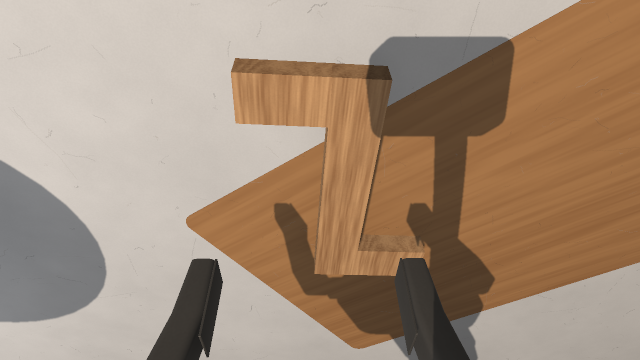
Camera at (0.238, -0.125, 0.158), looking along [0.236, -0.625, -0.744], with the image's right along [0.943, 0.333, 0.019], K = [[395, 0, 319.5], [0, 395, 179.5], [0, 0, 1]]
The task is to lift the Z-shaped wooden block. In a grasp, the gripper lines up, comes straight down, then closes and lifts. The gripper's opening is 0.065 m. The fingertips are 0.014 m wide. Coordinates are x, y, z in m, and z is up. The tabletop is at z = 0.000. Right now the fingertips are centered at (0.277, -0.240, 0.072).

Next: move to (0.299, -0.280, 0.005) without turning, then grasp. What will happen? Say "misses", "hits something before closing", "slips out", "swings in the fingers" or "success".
success
